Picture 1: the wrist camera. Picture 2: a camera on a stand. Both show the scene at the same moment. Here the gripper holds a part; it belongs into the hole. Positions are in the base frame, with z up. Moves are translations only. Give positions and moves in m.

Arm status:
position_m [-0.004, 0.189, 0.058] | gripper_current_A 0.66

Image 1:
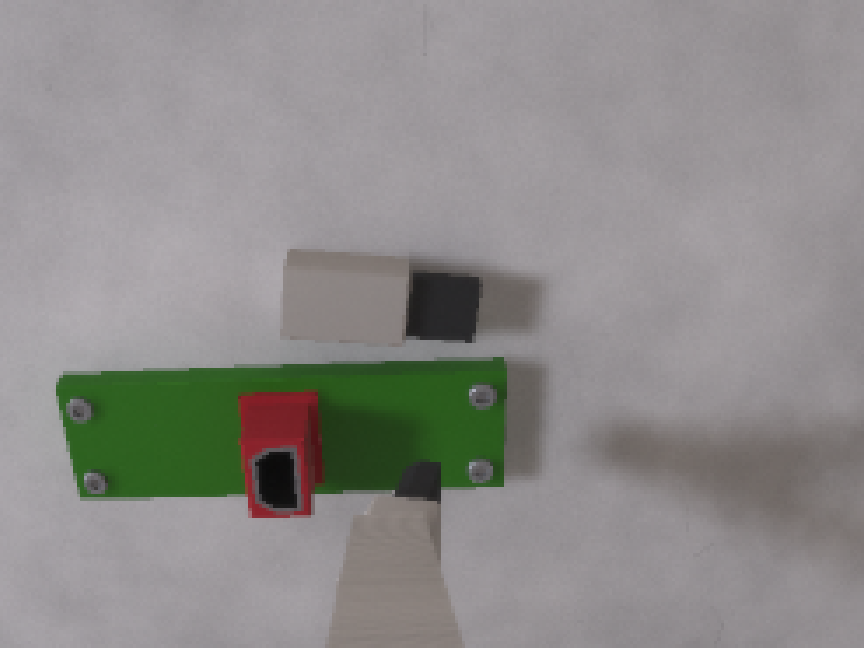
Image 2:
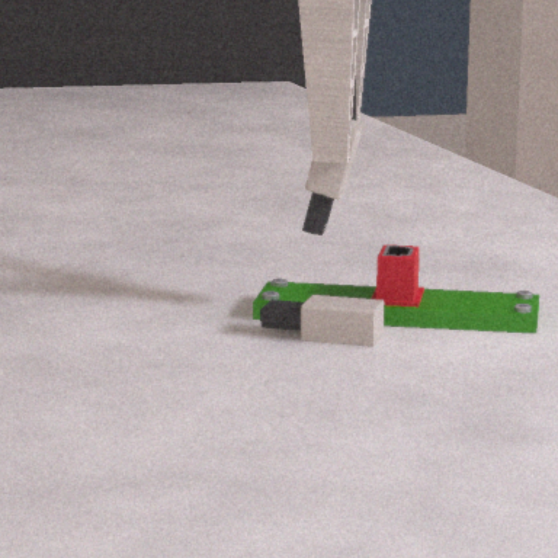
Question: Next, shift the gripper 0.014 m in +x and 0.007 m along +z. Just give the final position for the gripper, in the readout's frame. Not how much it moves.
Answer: [0.010, 0.189, 0.065]
